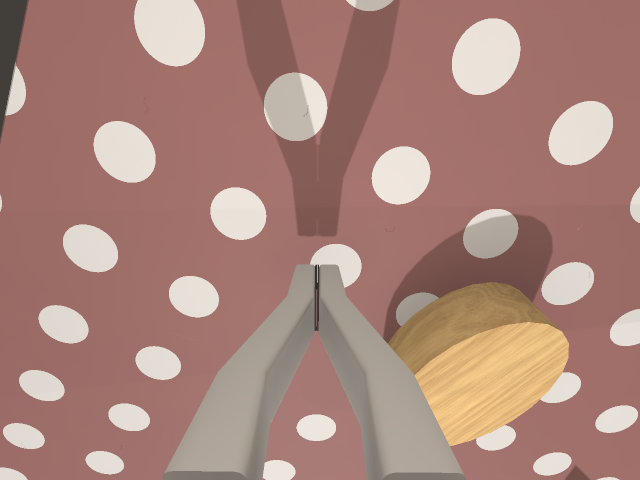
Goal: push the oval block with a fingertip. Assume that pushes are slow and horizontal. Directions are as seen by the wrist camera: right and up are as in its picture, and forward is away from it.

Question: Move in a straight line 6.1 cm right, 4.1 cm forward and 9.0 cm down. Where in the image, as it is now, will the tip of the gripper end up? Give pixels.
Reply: (418, 424)

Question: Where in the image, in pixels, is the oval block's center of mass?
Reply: (460, 366)

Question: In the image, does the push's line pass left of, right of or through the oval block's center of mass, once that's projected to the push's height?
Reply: Left of it

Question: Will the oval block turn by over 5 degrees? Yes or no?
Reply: Yes
